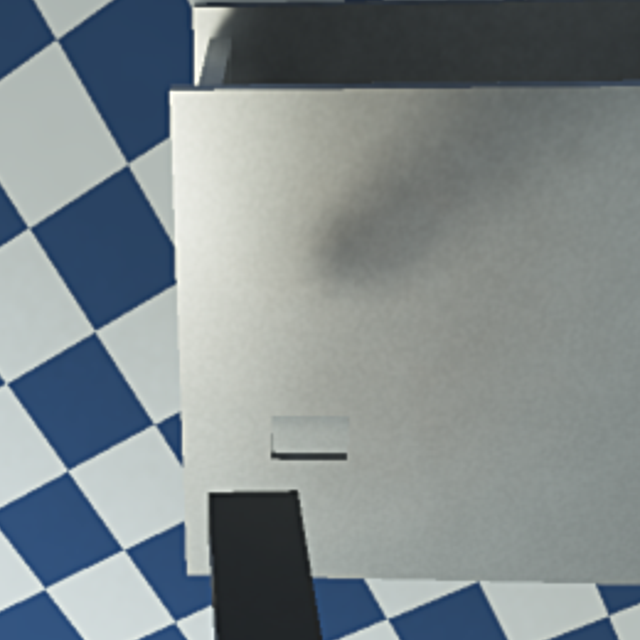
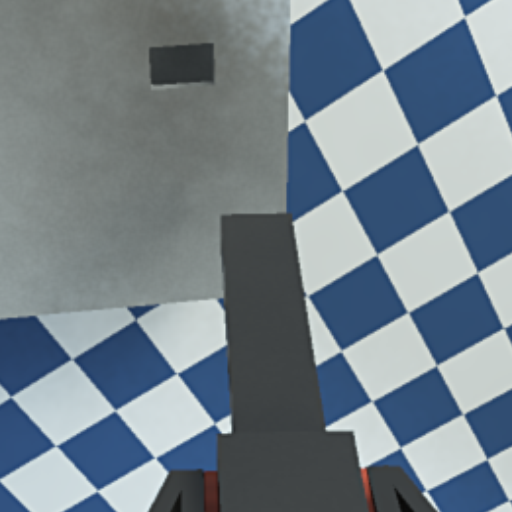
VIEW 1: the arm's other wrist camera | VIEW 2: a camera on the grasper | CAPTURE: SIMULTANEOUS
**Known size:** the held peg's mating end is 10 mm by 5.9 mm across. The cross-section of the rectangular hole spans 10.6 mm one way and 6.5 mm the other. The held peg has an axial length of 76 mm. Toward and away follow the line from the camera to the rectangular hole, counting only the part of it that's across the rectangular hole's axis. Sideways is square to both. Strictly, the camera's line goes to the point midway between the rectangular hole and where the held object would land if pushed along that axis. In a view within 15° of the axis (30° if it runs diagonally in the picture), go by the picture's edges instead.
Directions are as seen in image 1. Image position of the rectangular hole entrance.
(309, 438)
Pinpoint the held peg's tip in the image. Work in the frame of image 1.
(252, 513)
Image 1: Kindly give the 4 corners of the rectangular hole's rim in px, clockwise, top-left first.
(271, 415), (349, 416), (346, 460), (270, 459)
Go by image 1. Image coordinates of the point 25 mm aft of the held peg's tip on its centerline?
(265, 637)
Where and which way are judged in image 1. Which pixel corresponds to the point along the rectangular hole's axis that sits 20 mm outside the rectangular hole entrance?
(305, 518)
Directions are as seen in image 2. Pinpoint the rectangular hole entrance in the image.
(182, 66)
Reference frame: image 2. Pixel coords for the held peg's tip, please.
(255, 231)
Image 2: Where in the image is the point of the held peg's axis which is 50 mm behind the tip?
(280, 460)
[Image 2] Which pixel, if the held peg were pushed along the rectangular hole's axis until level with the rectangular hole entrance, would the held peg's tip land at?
(220, 134)
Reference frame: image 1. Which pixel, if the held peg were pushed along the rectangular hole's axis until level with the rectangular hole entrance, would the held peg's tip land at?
(267, 356)
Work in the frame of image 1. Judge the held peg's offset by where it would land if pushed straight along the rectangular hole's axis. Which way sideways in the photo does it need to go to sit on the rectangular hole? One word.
right
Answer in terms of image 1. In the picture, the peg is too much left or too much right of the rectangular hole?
Too much left
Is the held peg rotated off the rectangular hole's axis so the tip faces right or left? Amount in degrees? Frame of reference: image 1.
Left, 6 deg
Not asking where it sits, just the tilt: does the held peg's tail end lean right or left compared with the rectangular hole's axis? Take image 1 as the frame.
Right
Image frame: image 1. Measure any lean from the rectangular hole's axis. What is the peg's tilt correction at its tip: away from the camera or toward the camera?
The tip needs 4° toward the camera.
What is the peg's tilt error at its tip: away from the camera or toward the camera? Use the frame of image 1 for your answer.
The tip is off by 4° away from the camera.
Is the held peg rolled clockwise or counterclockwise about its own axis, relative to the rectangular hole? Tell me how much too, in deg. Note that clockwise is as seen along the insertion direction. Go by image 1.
Clockwise, 1 deg
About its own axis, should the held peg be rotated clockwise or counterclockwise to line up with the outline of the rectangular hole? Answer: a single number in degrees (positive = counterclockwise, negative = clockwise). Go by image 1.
1
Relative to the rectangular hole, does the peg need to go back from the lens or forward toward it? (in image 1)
Back from the lens, 11.2 mm.
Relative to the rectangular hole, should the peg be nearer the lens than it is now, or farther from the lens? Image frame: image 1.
Farther
